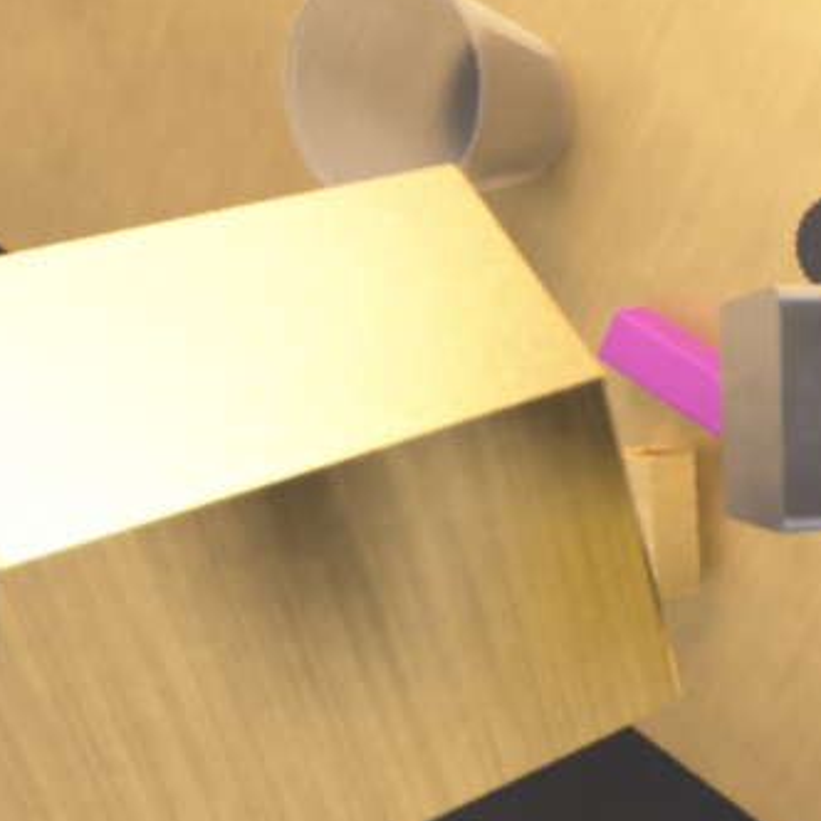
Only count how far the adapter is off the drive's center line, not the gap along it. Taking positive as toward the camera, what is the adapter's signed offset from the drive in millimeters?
-0.8 mm
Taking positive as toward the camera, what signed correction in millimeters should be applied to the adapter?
+0.8 mm
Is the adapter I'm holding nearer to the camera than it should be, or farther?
It's farther than it should be.
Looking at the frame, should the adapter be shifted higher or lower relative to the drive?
Higher
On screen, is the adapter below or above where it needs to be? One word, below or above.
below
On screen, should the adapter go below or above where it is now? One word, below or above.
above
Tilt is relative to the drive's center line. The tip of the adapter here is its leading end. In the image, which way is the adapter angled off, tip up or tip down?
Tip up
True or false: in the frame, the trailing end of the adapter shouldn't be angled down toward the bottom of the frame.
True
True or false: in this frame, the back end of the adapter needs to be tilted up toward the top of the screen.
True
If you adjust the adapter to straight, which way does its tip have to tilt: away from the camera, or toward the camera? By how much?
Toward the camera, 10 degrees
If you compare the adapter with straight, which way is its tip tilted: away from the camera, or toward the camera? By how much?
Away from the camera, 10 degrees
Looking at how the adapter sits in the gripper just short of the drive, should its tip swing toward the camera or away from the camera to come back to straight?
Its tip should swing 10° toward the camera.
